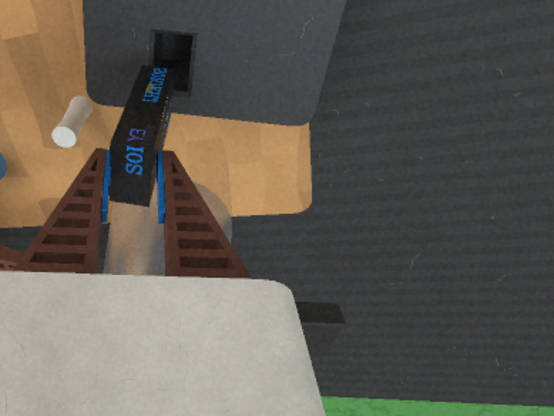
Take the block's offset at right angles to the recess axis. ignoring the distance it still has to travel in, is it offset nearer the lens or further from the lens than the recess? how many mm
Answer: further from the lens, 8.5 mm

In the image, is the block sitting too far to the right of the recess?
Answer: No

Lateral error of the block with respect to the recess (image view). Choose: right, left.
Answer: Left

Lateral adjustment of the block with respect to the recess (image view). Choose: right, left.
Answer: Right
